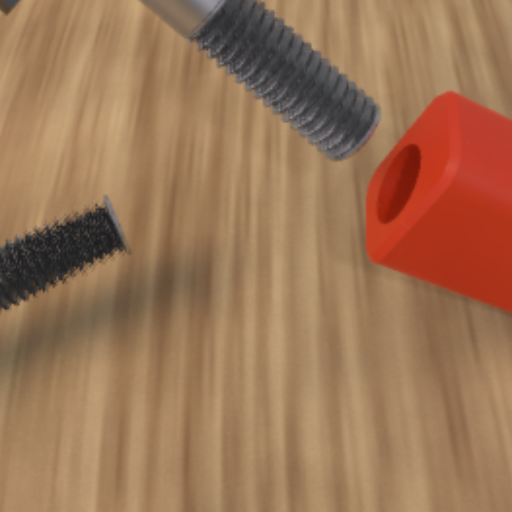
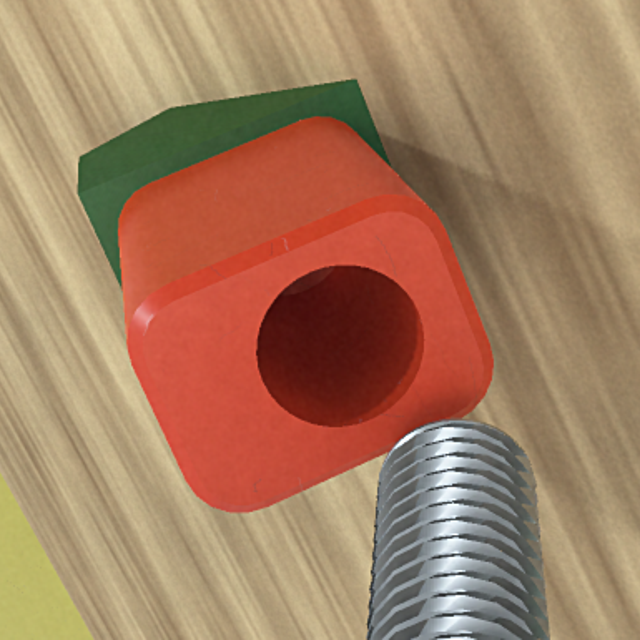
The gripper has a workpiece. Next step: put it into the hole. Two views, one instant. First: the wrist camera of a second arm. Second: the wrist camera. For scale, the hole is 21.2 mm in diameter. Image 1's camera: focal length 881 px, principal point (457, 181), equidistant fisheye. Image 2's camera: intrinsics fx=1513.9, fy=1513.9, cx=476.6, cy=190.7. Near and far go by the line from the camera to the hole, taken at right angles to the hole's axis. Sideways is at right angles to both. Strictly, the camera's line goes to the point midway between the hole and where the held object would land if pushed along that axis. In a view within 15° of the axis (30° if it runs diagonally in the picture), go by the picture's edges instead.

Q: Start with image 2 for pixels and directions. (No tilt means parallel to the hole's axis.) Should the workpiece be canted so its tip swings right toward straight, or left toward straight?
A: Left

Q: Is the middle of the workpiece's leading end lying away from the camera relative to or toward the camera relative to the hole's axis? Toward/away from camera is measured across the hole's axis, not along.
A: Away

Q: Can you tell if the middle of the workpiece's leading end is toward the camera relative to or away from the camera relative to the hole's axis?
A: Away

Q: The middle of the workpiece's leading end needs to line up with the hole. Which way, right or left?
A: Left

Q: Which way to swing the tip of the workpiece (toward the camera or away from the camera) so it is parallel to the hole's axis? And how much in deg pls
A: Away, 3.8°

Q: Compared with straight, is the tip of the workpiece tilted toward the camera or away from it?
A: The tip is tilted 3.8° toward the camera.
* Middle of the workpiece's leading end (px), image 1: (355, 133)
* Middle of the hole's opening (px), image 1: (398, 183)
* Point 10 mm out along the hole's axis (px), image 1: (362, 168)
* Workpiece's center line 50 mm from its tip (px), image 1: (213, 11)
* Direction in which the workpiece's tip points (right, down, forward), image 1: [0.65, 0.57, 0.50]
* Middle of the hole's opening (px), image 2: (341, 346)
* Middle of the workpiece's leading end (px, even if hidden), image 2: (456, 482)
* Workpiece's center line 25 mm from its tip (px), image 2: (458, 612)
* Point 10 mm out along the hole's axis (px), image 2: (354, 372)
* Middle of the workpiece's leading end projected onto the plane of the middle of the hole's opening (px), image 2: (440, 455)
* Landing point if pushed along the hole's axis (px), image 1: (385, 146)
